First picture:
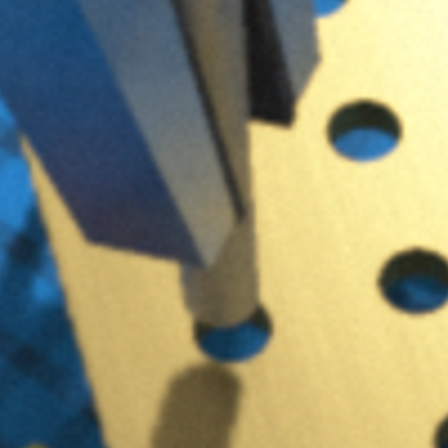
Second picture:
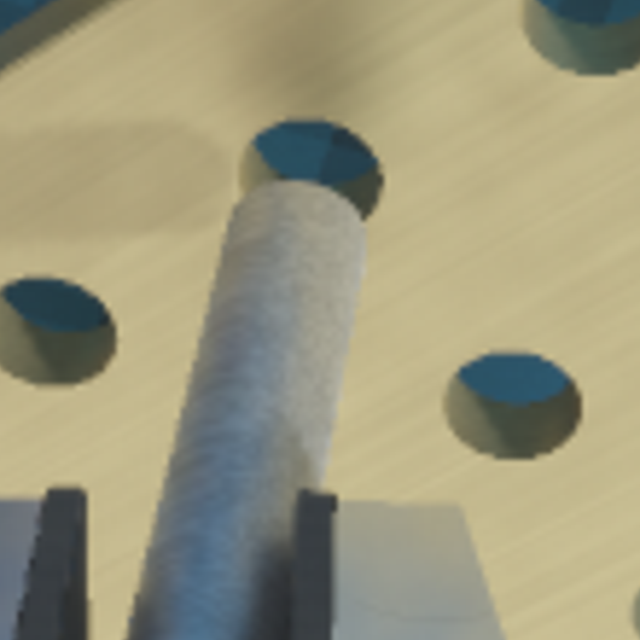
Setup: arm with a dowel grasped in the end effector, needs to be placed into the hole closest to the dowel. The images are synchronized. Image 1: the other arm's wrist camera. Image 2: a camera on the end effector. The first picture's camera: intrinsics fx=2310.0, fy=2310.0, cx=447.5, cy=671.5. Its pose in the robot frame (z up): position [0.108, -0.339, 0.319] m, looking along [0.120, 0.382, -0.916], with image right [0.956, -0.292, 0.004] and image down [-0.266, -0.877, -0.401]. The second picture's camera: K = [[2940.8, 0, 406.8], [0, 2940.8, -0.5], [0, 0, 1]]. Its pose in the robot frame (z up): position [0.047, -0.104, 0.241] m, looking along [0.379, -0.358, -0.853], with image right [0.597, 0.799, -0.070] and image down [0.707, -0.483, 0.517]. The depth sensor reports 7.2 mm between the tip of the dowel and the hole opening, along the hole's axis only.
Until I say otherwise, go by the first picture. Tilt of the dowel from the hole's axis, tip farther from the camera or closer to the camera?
farther
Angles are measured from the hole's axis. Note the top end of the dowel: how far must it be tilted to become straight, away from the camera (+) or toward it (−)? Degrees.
3°
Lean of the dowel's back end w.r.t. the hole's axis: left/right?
right
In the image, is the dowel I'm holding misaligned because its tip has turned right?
No
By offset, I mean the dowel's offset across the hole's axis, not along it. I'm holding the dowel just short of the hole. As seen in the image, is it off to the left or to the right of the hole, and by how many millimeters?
To the left, 1 mm
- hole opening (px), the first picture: [232, 328]
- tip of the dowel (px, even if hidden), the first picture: [221, 294]
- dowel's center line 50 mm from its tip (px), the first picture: [196, 39]
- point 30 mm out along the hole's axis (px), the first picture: [210, 182]
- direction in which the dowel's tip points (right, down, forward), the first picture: [-0.04, 0.35, 0.94]
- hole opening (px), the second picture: [310, 179]
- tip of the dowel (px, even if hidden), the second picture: [298, 231]
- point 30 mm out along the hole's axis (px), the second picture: [260, 467]
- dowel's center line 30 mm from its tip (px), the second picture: [227, 559]
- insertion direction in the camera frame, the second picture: [0.07, -0.52, 0.85]
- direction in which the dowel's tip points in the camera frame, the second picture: [0.11, -0.56, 0.82]
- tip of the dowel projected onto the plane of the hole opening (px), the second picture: [309, 169]
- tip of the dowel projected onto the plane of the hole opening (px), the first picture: [226, 327]
